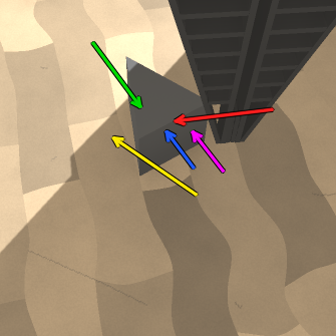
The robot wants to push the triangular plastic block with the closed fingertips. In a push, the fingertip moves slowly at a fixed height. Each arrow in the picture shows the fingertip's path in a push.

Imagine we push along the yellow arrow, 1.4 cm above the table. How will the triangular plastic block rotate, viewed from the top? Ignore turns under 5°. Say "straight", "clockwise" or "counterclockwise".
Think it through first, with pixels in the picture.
The push goes from (196, 194) to (113, 138).
In the picture, it goes mostly left.
The center of mass is at (157, 118).
The push's line passes below the center of mass.
Pushing left, below the center of mass, turns it clockwise.
Answer: clockwise
